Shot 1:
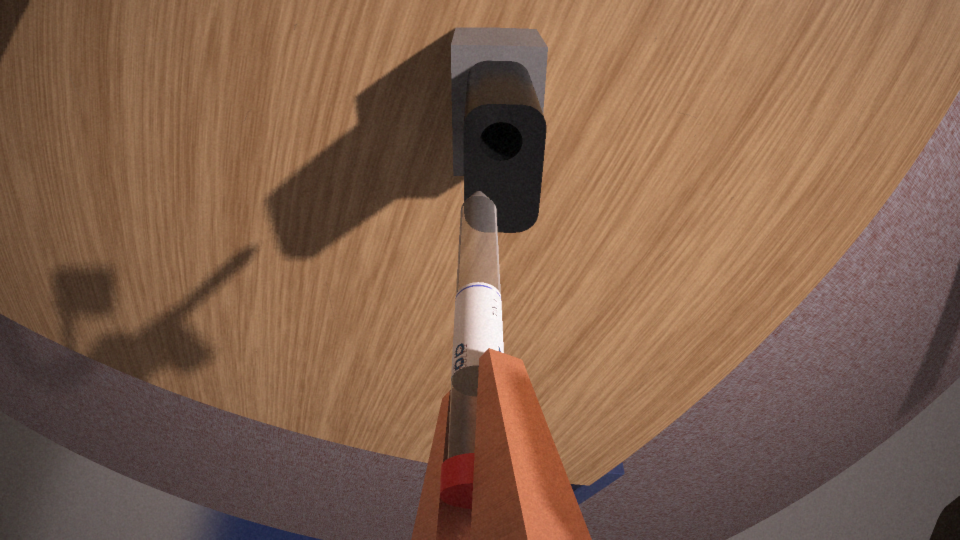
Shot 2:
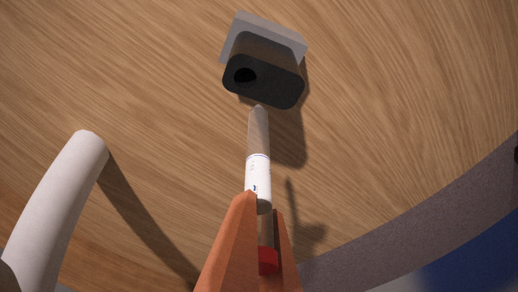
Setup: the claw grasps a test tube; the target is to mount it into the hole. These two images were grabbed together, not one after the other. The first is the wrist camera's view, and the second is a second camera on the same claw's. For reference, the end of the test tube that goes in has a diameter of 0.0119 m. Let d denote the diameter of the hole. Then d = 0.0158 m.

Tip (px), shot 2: (258, 105)
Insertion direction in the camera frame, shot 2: [0.00, -0.65, 0.76]
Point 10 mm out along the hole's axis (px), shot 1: (502, 153)
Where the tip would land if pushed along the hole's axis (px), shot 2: (258, 94)
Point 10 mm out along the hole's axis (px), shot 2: (244, 84)
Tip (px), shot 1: (478, 194)
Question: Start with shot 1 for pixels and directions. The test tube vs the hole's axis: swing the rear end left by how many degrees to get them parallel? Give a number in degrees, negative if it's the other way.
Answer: 0
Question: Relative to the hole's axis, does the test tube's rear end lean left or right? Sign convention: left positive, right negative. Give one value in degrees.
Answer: 0
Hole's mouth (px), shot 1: (501, 141)
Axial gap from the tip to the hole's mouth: 16.5 mm
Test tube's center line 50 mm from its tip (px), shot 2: (258, 158)
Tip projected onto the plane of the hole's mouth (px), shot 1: (478, 172)
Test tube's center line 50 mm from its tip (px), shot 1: (478, 292)
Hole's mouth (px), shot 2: (245, 78)
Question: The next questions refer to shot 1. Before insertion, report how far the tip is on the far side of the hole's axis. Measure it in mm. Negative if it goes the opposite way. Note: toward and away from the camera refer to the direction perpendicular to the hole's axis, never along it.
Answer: 12.5
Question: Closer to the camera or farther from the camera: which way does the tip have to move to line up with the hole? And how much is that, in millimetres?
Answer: Closer, 12.5 mm
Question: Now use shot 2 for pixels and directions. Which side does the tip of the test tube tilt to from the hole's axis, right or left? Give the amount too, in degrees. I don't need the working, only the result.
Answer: 0 degrees
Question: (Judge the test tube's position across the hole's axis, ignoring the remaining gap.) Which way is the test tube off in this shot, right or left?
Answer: It's off to the right.
